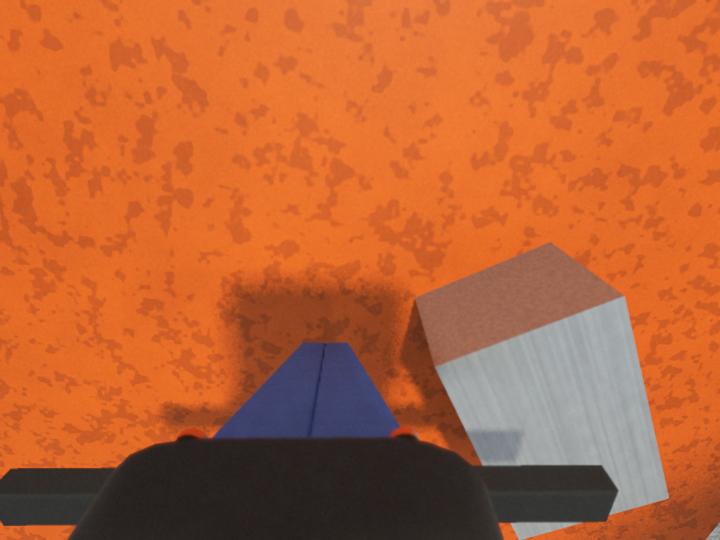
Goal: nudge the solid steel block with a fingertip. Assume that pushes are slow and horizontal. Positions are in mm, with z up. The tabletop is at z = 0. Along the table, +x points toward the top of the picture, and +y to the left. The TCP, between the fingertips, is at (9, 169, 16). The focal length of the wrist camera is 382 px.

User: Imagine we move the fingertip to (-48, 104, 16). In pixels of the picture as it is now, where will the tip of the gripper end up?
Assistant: (516, 481)

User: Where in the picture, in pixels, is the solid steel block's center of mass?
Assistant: (534, 392)

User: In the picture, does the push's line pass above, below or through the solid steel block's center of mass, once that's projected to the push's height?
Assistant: Below it

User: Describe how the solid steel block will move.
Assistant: It slides, and turns counterclockwise by about 15° (seen from above).

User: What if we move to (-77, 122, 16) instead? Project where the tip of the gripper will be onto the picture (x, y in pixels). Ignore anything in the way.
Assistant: (457, 533)

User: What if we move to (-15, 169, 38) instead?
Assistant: (322, 474)
